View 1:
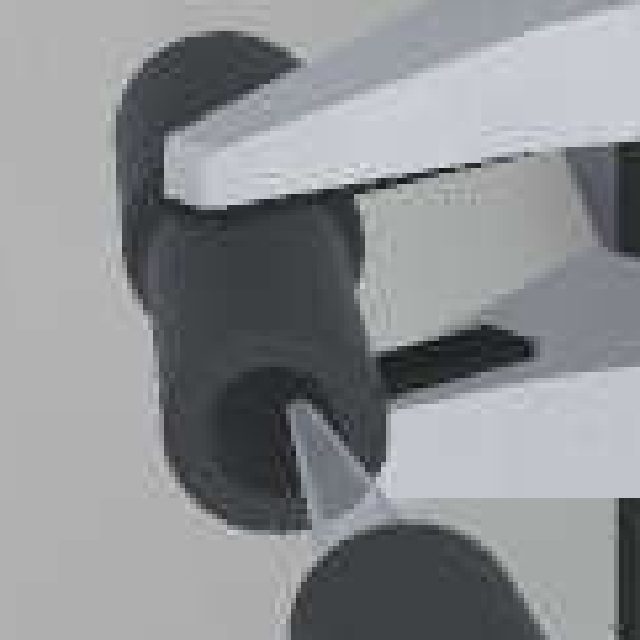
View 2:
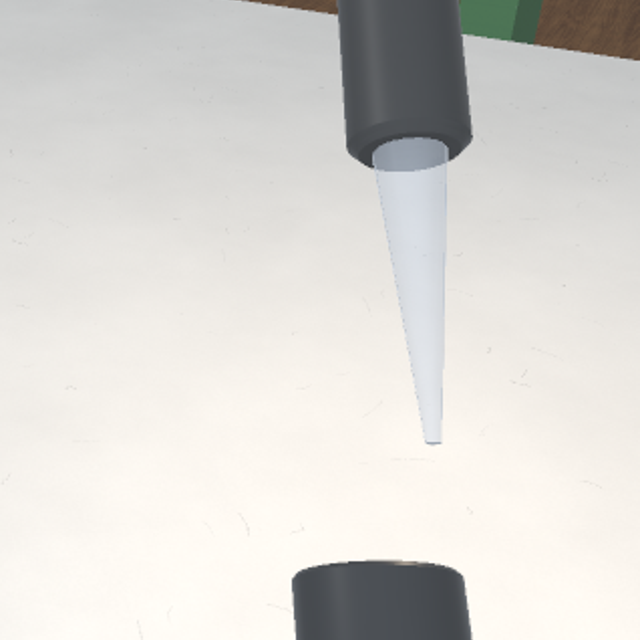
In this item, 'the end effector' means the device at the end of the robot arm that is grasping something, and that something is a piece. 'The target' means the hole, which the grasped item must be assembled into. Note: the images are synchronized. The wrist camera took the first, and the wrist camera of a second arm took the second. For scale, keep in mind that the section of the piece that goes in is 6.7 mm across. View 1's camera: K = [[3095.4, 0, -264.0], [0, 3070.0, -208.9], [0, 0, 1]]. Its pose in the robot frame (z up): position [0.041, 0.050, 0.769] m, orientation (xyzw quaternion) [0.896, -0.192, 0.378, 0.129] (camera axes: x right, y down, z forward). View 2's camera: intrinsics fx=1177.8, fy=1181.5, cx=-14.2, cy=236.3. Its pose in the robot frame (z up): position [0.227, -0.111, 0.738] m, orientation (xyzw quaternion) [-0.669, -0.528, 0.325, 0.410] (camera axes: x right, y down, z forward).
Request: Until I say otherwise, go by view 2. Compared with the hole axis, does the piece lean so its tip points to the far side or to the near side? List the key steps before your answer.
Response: Tip at [433, 443]
30 mm back along its center line: [407, 125]
If it were straight, that would be at [393, 140]
The difference has a component of 14.1 px to the near side
At about 5.17 px/mm, that's 14.1 / 5.17 = 2.7 mm
Its rear end leans asin(2.7 / 30) = 5° that way, so its tip points to the far side
Answer: Far side

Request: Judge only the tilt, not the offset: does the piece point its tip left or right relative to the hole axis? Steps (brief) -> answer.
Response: Tip at [433, 443]
30 mm back along its center line: [407, 125]
If it were straight, that would be at [393, 140]
The difference has a component of 14.2 px right
At about 11.08 px/mm, that's 14.2 / 11.08 = 1.3 mm
Its rear end leans asin(1.3 / 30) = 2° that way, so its tip points left
Answer: Left

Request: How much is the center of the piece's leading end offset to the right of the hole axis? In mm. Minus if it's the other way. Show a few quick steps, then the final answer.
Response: Tip at [433, 443], hole at [375, 574]
Gap along the axis ≈ 11.1 mm
Pushed straight in, it lands at [450, 575]
Its miss has a component of 75.1 px right
Scale that way ≈ 12.83 px/mm
Offset = 75.1 / 12.83 = 5.9 mm
Answer: +5.9
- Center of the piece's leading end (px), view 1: [300, 411]
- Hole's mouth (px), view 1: [275, 432]
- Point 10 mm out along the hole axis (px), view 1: [288, 501]
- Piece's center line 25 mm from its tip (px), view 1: [391, 602]
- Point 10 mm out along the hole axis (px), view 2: [363, 456]
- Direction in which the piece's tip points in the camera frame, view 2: [-0.05, 0.94, -0.34]
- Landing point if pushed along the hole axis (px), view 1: [286, 340]

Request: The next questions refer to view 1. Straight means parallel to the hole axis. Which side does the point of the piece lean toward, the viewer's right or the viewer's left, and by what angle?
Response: The viewer's left, 6°

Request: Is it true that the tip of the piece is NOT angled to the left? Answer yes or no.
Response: no
